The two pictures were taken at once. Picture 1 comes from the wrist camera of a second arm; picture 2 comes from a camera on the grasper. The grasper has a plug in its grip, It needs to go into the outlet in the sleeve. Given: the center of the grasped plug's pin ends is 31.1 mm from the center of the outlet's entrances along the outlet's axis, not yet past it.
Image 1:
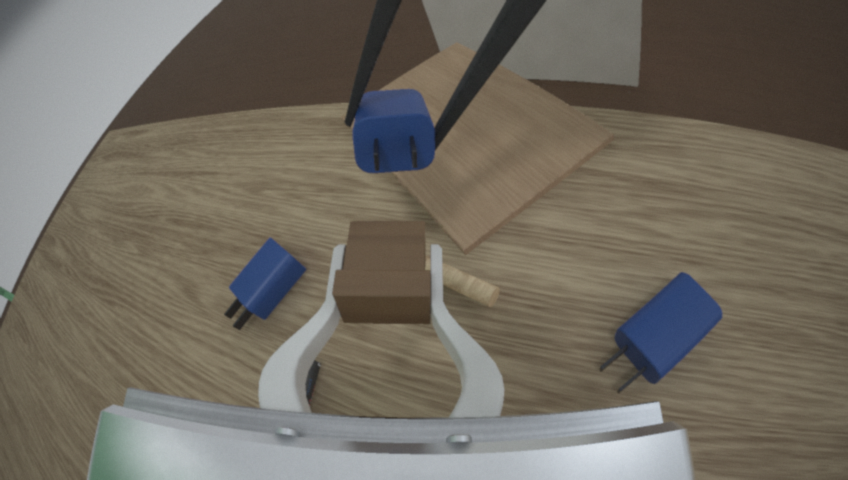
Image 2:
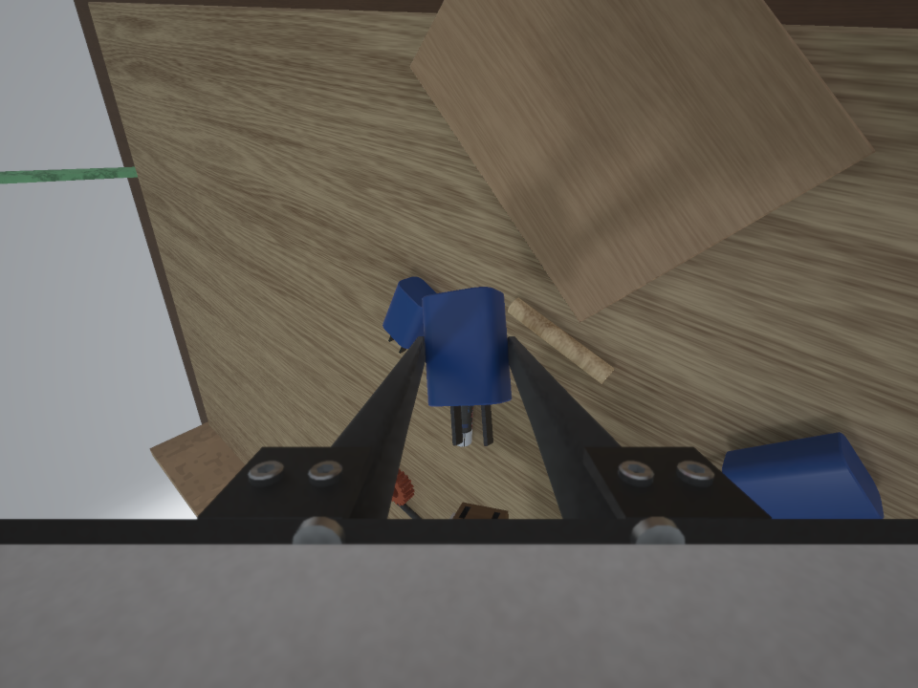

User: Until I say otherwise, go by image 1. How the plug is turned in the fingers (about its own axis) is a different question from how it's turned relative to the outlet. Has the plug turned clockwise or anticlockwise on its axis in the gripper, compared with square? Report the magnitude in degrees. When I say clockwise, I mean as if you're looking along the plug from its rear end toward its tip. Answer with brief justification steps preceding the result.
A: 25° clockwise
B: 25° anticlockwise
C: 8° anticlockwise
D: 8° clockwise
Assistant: Across its tip, its midline runs from x=374, y=162 to x=417, y=159
Square in the fingers, that would run from x=375, y=154 to x=415, y=168
So it's rolled about 25° clockwise
Answer: A
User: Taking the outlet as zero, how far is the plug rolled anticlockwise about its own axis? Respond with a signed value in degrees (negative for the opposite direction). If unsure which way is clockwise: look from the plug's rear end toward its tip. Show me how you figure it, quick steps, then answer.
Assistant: Across its tip, its midline runs from x=374, y=162 to x=417, y=159
Matched to the outlet, that would run from x=374, y=162 to x=417, y=159
So it's rolled about 0°
Answer: 0
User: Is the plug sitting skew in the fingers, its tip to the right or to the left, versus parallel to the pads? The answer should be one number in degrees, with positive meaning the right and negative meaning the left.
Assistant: 4
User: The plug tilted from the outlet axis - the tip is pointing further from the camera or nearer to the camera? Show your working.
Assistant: Tip at x=395, y=161
50 mm back along its center line: x=391, y=117
If it were straight, that would be at x=403, y=83
The difference has a component of 31.7 px further from the camera
At about 1.92 px/mm, that's 31.7 / 1.92 = 16.5 mm
Its rear end leans asin(16.5 / 50) = 19° that way, so its tip points nearer to the camera
Answer: Nearer
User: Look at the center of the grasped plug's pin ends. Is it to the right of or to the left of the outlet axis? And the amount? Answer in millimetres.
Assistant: Right, 0.1 mm
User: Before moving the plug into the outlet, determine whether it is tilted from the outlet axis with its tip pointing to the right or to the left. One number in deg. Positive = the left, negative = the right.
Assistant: -4
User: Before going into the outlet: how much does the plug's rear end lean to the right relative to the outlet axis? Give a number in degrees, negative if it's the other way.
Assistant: -4
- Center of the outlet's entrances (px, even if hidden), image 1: x=389, y=234
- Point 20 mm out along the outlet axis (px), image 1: x=393, y=183
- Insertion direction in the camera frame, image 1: [0.00, 0.80, -0.60]
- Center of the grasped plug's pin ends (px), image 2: x=473, y=444
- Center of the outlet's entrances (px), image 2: x=479, y=515
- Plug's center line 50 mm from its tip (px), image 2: x=464, y=314
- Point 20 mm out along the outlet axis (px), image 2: x=475, y=471
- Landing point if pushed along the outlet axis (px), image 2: x=480, y=514
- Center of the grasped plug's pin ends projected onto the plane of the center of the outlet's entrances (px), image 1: x=389, y=235
